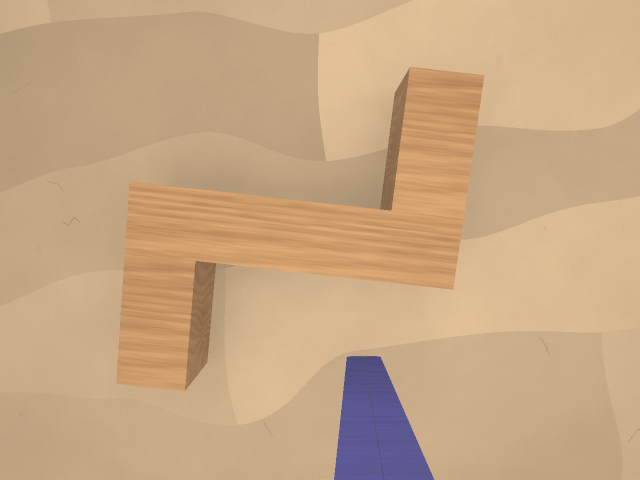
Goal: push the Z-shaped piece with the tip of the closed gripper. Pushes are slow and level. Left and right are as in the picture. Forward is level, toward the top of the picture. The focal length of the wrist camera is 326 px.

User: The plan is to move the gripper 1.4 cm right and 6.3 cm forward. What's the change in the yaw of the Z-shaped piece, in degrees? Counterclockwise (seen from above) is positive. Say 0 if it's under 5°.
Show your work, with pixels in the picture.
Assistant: The push goes from (362, 362) to (412, 158).
In the picture, it goes mostly up.
The center of mass is at (295, 233).
The push's line passes right of the center of mass.
Pushing up, right of the center of mass, turns it counterclockwise.
Answer: 31

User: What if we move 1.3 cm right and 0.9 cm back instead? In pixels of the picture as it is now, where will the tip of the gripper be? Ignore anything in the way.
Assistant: (404, 391)

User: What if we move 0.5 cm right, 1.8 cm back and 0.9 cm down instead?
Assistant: (373, 400)

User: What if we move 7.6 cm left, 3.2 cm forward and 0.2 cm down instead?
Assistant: (118, 261)

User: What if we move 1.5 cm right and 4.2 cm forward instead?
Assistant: (411, 230)

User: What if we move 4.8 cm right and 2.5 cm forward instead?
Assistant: (521, 285)
